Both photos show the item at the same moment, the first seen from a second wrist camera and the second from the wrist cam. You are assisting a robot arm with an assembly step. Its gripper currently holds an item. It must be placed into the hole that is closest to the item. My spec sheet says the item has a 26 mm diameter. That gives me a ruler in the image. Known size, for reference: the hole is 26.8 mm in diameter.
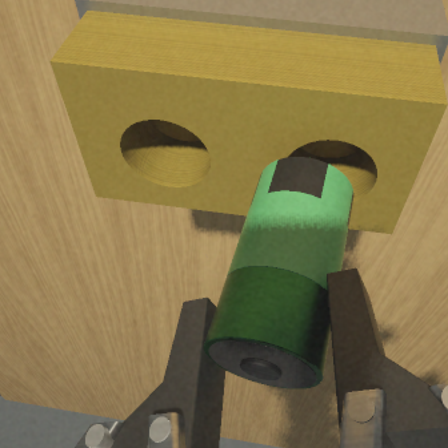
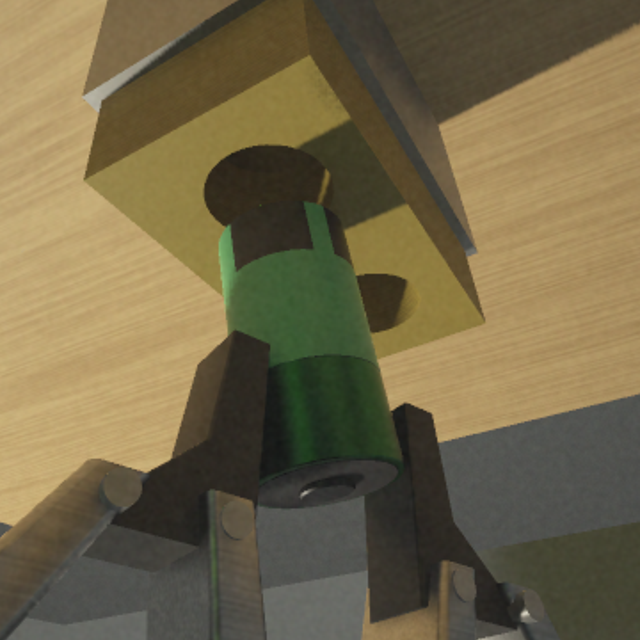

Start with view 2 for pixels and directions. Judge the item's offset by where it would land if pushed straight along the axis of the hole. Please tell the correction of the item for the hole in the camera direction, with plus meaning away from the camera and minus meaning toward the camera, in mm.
-6.0 mm

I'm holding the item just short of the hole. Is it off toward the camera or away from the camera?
It's off away from the camera.

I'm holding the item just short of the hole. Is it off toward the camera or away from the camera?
It's off away from the camera.

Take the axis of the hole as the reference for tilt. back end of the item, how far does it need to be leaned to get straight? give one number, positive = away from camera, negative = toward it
-4°

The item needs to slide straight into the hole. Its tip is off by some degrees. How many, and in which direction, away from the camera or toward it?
4 degrees, toward the camera.

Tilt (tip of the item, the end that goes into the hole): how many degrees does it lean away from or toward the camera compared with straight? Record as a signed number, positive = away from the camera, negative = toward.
-4°

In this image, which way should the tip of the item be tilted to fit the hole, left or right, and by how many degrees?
Right, 6 degrees

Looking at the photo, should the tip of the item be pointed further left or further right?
It should be pointed further right.

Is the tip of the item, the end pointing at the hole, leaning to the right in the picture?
No

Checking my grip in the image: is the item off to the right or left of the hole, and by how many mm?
Right, 2.1 mm

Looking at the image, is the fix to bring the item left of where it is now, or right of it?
The fix is to bring it left.

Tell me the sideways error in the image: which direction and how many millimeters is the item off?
Right, 2.1 mm
